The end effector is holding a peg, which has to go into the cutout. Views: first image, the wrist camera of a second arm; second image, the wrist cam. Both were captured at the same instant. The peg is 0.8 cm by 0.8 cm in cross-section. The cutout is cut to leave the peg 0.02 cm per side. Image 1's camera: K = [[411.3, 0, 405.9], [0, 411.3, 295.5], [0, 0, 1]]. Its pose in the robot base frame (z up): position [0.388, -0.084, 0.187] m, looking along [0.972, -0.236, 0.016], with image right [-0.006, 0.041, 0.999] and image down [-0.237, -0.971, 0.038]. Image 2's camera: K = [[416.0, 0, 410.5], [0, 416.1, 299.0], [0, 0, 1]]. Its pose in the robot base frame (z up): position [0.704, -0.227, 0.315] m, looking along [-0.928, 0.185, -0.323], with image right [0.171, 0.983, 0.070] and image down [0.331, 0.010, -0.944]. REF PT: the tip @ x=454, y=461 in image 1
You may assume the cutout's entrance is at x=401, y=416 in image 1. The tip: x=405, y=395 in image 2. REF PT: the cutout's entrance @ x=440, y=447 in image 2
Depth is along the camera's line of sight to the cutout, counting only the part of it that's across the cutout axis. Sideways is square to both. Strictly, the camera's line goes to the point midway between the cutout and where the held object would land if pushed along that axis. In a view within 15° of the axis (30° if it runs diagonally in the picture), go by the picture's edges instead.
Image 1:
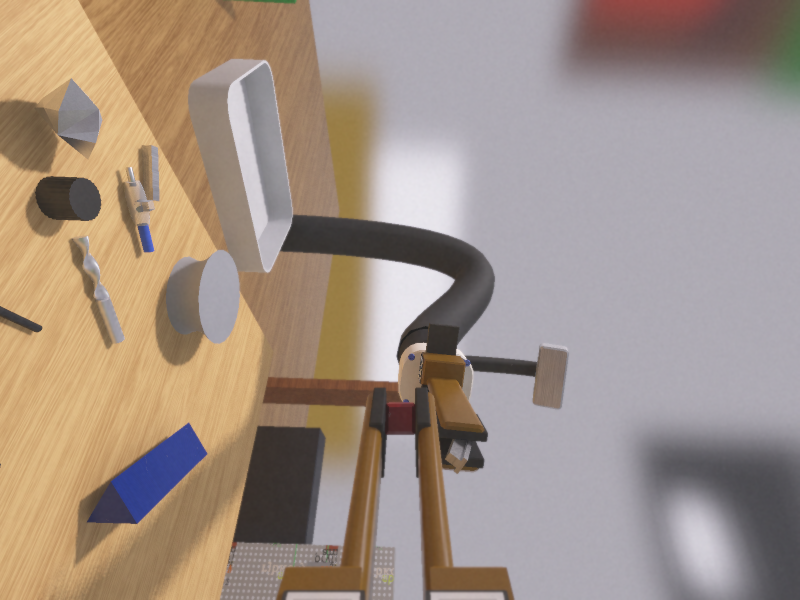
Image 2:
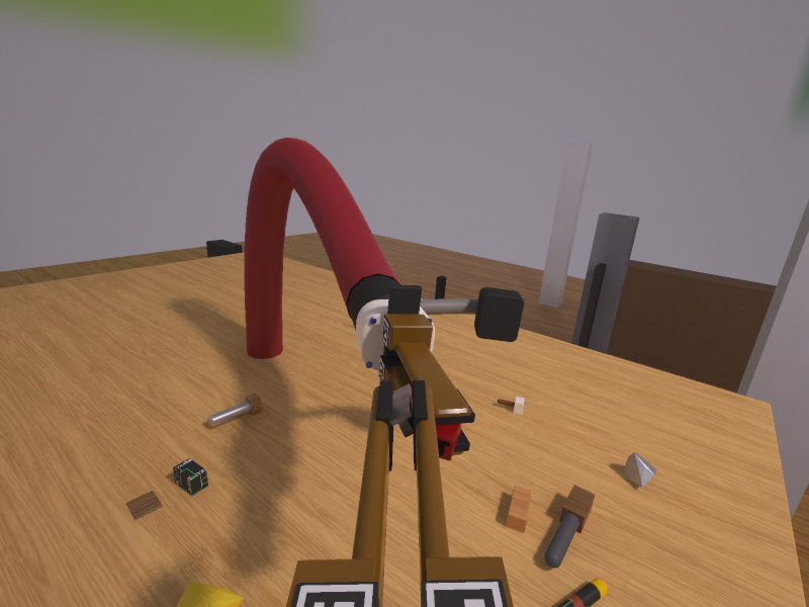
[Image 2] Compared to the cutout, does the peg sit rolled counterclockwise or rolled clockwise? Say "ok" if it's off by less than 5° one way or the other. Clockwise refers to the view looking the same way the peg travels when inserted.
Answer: counterclockwise
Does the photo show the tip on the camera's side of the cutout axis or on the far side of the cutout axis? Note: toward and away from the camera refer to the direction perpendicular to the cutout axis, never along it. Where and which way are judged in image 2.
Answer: camera's side
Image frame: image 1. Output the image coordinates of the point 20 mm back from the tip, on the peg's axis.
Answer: x=460, y=443
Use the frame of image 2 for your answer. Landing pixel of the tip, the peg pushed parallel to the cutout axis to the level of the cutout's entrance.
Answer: x=406, y=393
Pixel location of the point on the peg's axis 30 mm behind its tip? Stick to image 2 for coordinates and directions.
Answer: x=404, y=418
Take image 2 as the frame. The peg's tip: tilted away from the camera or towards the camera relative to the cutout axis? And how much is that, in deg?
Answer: away, 19°
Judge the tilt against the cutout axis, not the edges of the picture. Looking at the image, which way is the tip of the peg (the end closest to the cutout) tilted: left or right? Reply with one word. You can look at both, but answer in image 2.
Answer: left
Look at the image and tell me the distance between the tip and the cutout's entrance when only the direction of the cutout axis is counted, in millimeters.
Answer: 1.8 mm
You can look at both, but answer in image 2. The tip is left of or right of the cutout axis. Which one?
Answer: left
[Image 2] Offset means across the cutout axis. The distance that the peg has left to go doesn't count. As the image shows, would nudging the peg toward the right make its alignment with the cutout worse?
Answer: No
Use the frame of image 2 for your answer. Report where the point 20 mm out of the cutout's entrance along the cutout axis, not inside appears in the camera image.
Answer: x=428, y=476
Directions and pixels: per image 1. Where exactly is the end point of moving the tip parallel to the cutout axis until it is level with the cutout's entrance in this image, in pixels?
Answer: x=455, y=462
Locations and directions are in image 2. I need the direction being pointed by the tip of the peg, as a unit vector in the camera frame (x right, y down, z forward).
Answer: [-0.01, -0.06, 1.00]
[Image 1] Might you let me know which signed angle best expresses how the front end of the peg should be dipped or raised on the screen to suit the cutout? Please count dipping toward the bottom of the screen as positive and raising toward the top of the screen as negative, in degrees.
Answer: -16°
